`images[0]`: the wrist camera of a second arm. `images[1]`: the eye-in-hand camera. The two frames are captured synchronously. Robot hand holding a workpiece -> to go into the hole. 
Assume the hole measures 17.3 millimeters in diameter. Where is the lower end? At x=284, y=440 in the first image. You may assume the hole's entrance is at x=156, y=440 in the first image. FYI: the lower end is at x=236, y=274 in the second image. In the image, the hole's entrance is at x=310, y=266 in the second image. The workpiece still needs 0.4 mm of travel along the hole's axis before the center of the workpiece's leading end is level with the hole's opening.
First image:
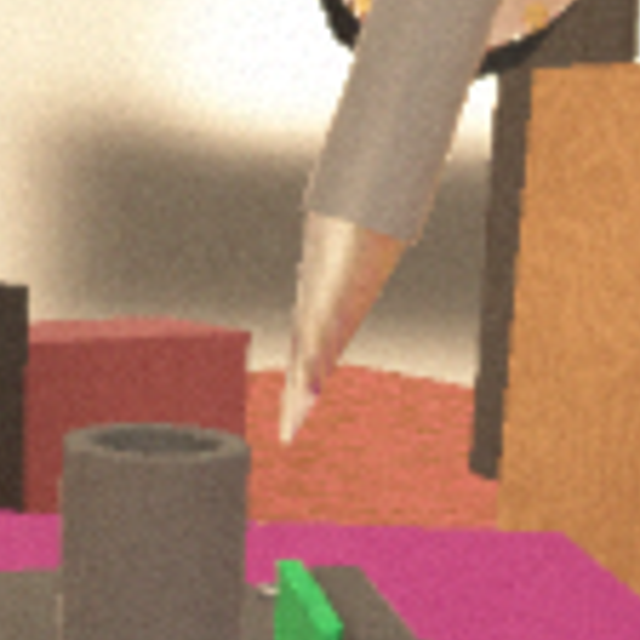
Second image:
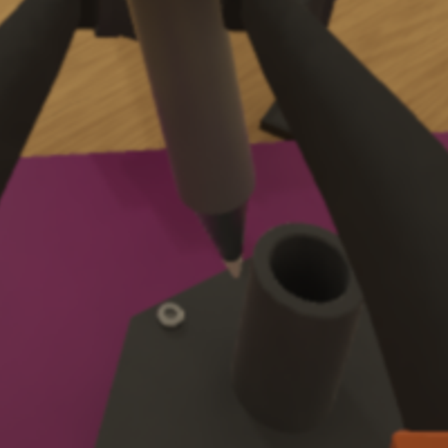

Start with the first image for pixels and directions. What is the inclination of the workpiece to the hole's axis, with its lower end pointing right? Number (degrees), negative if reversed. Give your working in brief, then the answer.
Lower end at x=284, y=440
50 mm back along its center line: x=412, y=68
If it were straight, that would be at x=305, y=48
The difference has a component of 109.3 px right
At about 8.06 px/mm, that's 109.3 / 8.06 = 13.6 mm
Its top leans asin(13.6 / 50) = 16° that way, so its lower end points left
=> -16
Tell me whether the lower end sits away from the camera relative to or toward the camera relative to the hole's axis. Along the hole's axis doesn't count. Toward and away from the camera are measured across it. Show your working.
The first image: lower end at x=284, y=440, hole at x=156, y=440
The second image: lower end at x=236, y=274, hole at x=310, y=266
Let g be the gap along the axis, d the offset away from the first image's camera, and s the offset to the right in the first image
s ≈ 16.7 mm
In the first image it looks 0.5 mm out along the axis: 0.98 g + 0.19 d - 0.01 s = 0.5
In the second image it looks -6.5 mm out along the axis: 0.67 g - 0.66 d - 0.33 s = -6.5
Solving: g = 0.3 mm, d = 1.8 mm
=> away
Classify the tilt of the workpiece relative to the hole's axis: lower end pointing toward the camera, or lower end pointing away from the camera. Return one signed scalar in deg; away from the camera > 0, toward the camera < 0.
-2
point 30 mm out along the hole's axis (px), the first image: x=165, y=209
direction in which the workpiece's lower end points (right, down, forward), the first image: [-0.30, 0.94, 0.15]
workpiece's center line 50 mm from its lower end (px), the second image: x=198, y=102
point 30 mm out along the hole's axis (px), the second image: x=335, y=162
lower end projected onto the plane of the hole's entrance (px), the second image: x=235, y=275
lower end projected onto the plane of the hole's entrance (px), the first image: x=284, y=443
